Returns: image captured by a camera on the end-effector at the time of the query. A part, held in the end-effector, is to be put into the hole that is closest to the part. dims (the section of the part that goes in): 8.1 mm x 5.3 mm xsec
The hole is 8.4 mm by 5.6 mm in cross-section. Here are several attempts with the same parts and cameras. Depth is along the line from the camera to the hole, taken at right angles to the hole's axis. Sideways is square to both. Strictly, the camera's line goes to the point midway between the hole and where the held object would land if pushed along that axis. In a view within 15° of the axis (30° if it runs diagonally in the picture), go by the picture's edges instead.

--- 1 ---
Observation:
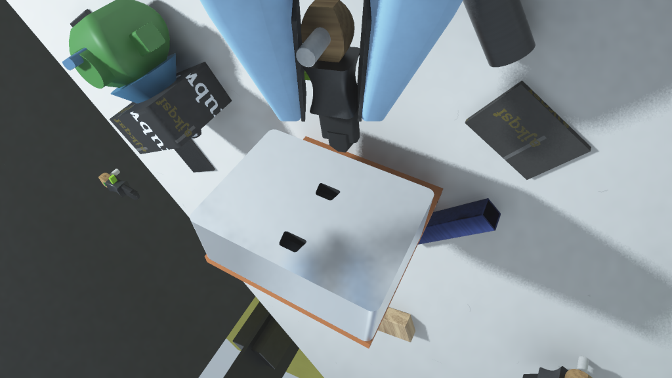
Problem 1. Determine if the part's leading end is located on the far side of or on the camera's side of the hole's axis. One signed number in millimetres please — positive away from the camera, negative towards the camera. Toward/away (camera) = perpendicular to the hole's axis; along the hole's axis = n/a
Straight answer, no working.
-2.7

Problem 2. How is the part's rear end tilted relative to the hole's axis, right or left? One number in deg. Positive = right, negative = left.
-7
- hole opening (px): (326, 192)

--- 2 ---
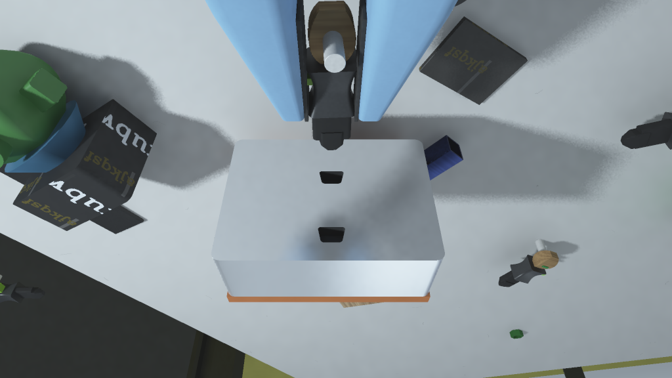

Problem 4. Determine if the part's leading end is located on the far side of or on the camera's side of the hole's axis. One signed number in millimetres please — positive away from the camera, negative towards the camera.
-3.8

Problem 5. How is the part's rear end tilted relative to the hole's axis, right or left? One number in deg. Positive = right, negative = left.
0
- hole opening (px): (331, 177)

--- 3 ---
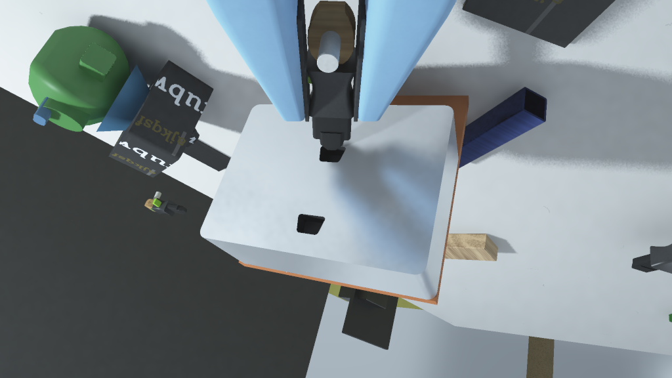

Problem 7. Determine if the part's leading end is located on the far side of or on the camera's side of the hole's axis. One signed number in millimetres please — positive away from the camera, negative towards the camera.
1.4

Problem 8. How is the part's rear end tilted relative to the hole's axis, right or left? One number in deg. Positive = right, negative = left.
21
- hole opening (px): (331, 154)

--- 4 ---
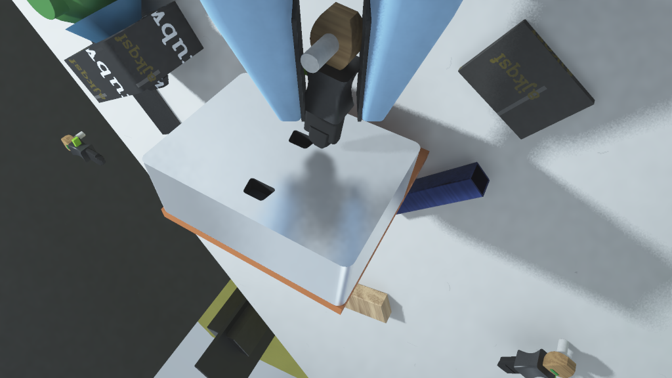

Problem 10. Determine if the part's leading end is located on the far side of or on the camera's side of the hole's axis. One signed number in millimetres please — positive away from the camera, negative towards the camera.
-3.7

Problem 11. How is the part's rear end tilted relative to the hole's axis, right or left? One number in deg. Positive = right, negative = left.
4
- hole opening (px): (301, 139)

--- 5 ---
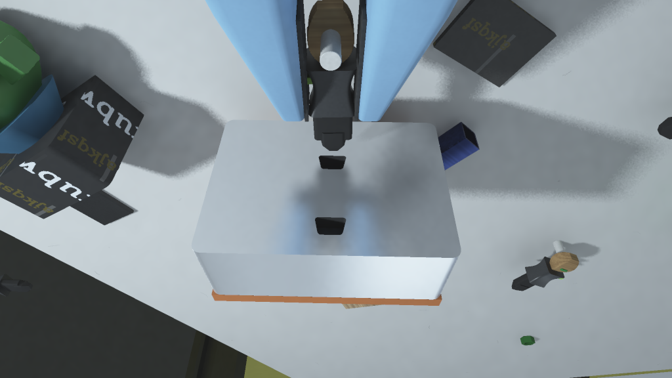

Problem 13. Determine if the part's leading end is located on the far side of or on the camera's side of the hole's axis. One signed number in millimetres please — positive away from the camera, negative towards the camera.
2.8

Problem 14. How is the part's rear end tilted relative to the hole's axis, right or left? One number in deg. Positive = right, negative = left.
-1
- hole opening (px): (332, 162)

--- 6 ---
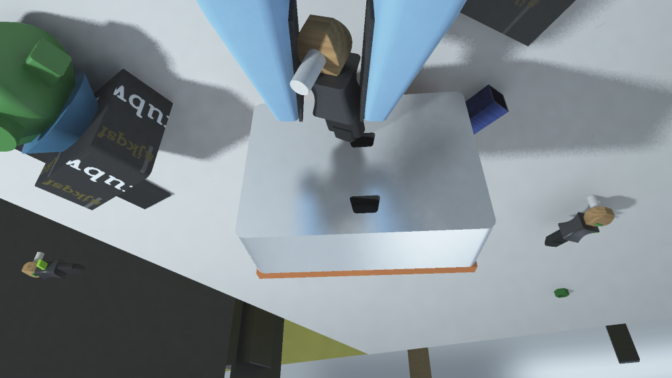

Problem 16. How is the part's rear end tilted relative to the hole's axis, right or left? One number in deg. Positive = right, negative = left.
-6
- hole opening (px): (361, 140)
